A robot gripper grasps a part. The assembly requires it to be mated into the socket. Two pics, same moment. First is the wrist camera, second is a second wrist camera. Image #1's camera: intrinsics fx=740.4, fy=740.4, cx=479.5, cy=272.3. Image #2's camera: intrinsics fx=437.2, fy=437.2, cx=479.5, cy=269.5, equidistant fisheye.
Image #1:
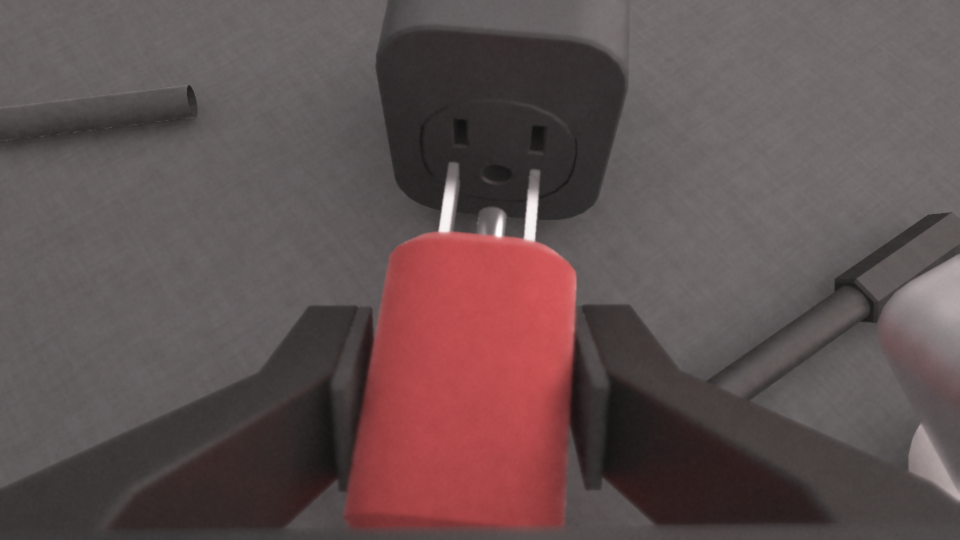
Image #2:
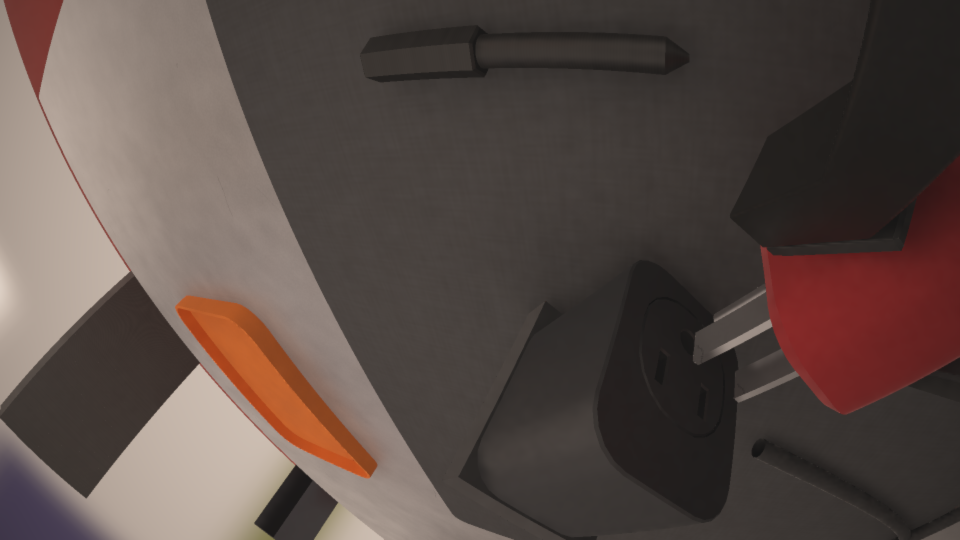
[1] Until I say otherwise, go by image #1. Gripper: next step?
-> It's lined up and straight, so guide it straight in.

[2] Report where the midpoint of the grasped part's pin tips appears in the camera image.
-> (493, 193)

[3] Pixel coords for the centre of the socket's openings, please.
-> (497, 155)

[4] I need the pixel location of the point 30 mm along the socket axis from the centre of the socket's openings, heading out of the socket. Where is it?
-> (479, 317)

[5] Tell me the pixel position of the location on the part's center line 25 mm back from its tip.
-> (478, 333)

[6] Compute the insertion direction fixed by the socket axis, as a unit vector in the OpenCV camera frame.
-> [0.10, -0.89, 0.45]

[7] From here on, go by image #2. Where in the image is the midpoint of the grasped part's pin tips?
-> (717, 347)

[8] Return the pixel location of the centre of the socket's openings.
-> (687, 364)

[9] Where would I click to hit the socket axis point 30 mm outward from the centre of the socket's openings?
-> (821, 290)

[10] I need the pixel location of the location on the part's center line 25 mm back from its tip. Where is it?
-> (833, 281)

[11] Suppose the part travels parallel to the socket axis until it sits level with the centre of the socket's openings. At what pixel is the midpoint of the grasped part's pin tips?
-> (687, 363)

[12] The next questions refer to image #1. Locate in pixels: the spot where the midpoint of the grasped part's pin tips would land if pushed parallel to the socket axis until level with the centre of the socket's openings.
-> (497, 156)

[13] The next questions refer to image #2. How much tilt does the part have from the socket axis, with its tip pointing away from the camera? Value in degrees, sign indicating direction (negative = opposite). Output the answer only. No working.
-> 0
